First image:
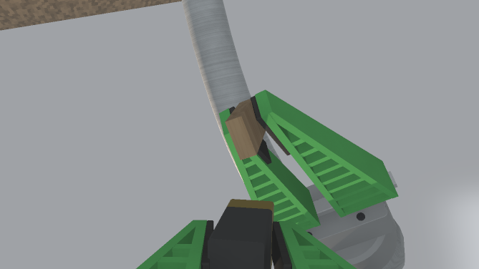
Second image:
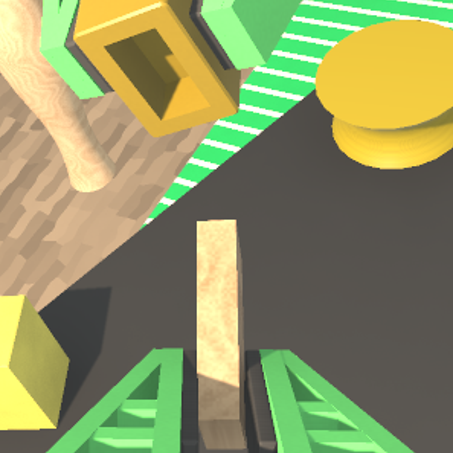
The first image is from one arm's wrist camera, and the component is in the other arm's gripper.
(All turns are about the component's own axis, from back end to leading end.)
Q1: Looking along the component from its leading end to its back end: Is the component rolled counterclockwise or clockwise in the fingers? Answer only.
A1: clockwise

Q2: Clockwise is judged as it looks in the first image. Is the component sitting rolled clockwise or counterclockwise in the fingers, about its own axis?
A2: clockwise

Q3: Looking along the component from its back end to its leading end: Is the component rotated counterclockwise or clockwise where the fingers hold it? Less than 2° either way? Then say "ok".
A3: counterclockwise

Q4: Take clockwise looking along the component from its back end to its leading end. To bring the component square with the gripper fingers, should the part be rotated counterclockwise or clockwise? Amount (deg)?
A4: clockwise, 7°
